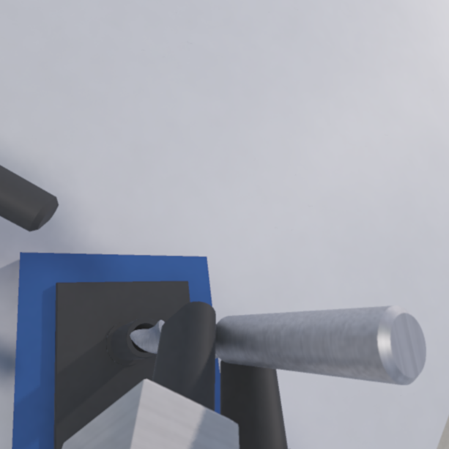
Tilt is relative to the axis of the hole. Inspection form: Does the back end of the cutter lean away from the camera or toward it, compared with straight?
The back end leans 3° away from the camera.

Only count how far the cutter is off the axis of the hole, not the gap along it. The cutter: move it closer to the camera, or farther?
Farther

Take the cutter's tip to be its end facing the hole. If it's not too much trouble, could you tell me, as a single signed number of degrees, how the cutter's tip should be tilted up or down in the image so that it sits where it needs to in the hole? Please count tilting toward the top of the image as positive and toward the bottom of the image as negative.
-6°
